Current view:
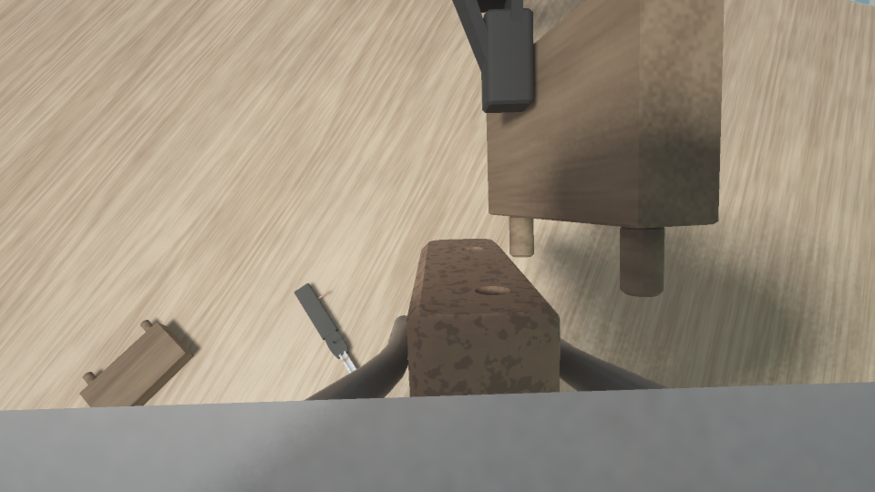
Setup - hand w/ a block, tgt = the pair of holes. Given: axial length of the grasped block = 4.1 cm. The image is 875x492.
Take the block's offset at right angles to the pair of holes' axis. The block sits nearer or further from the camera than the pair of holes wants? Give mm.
Nearer, 11.7 mm.

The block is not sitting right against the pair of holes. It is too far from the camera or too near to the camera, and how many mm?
Too near to the camera, by 11.7 mm.

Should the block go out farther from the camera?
Yes

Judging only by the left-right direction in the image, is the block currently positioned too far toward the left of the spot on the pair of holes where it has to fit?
No

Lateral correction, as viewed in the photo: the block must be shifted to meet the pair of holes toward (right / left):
Left

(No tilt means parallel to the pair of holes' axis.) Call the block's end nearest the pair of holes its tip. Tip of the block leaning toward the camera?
Yes

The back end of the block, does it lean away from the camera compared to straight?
Yes

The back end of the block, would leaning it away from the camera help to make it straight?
No
